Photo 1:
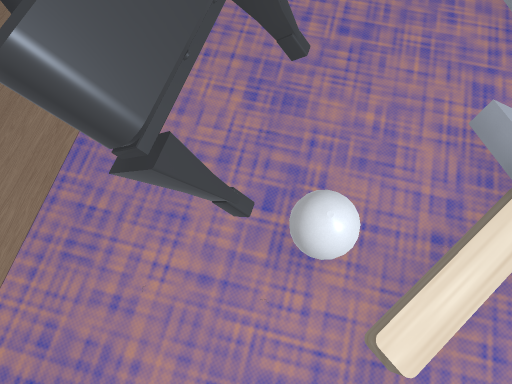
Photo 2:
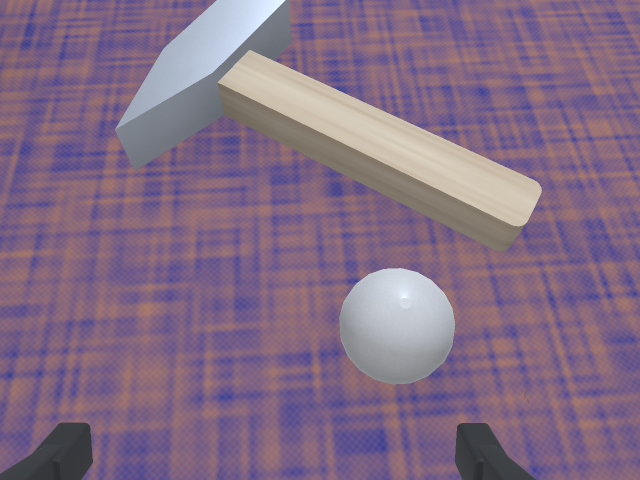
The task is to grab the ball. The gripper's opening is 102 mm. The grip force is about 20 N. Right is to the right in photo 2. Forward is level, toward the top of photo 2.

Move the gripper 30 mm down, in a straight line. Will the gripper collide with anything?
No
